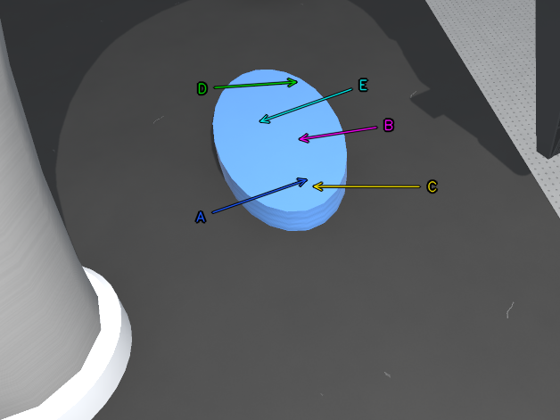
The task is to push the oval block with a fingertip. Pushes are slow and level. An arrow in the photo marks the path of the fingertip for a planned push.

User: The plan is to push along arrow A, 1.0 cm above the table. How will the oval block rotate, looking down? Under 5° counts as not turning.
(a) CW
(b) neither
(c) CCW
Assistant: c
